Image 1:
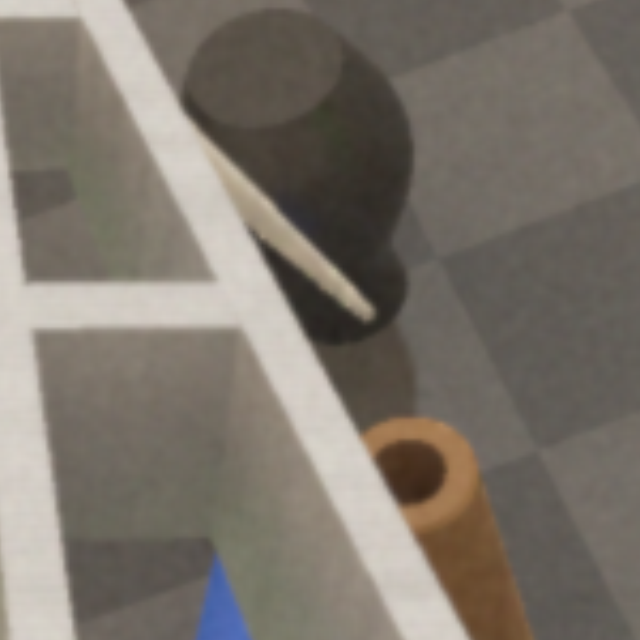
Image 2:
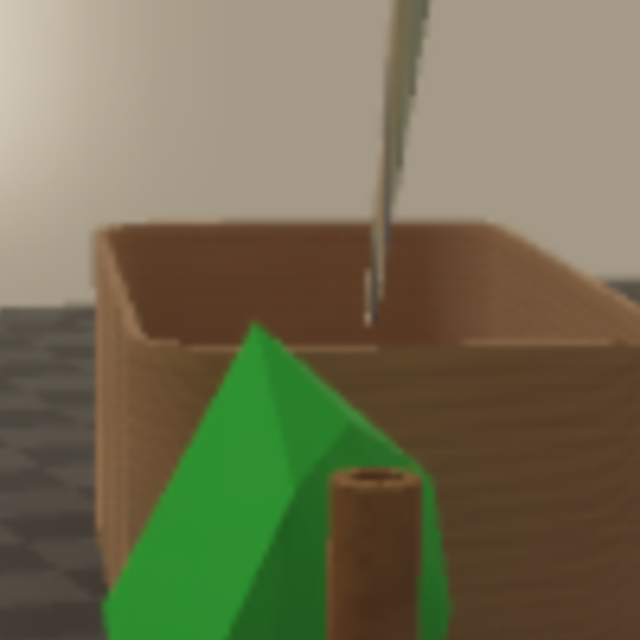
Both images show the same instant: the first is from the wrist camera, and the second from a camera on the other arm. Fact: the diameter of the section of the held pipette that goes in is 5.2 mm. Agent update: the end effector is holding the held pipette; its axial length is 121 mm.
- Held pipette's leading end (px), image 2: (370,321)
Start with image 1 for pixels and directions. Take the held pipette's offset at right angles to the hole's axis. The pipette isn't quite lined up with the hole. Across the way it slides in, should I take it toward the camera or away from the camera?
toward
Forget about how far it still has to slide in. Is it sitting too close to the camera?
No
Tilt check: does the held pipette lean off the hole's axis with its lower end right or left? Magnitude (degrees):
Right, 21.3°
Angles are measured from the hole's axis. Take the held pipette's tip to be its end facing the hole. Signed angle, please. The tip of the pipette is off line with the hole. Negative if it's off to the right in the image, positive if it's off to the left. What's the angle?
-21.3°
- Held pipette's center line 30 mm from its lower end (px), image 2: (401,70)
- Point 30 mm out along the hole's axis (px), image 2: (381,207)
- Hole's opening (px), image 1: (407,472)
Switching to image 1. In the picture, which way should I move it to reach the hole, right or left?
left
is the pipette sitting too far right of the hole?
yes
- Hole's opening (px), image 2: (376,476)
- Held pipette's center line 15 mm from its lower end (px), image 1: (250,206)
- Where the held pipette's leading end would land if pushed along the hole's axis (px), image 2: (367,474)
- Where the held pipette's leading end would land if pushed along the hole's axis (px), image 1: (417,461)
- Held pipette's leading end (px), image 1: (368,314)
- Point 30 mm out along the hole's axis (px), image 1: (317,210)
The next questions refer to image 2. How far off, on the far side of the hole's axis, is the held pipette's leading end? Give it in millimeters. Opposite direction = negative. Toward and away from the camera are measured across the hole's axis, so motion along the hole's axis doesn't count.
0.8
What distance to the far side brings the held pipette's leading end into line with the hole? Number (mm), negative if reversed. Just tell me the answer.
-0.8
